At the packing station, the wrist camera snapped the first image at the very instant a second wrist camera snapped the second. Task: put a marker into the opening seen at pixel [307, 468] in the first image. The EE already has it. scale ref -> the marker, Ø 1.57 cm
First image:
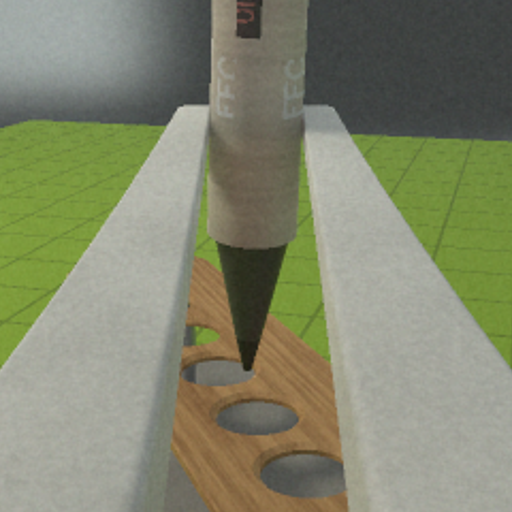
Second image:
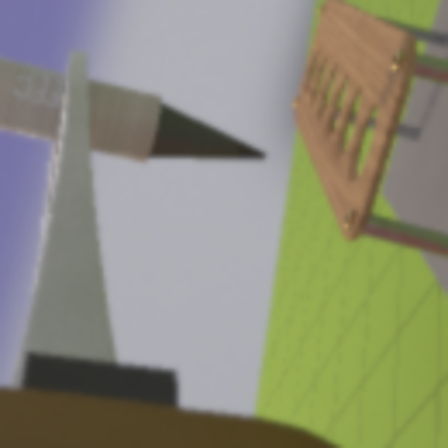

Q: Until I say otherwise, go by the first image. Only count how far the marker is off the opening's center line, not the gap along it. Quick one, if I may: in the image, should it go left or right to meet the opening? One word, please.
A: right

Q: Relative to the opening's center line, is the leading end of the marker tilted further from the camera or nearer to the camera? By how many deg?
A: 6° further

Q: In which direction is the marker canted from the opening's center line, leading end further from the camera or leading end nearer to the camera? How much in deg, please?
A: 6° further

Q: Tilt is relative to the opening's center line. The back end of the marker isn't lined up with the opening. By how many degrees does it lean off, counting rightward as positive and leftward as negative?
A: +2°

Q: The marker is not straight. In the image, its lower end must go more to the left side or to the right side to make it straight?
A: right
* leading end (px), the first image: (247, 368)
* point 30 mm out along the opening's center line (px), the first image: (308, 311)
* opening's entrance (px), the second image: (362, 139)
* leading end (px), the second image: (265, 156)
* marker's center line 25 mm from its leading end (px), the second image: (159, 131)
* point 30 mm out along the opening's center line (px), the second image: (230, 104)
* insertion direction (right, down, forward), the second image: [0.97, 0.26, -0.04]
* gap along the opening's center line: 19.1 mm
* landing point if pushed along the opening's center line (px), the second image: (347, 178)
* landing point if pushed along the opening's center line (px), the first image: (247, 467)

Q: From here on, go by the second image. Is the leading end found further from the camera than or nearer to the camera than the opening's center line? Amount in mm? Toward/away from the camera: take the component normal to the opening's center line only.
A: 6.0 mm further
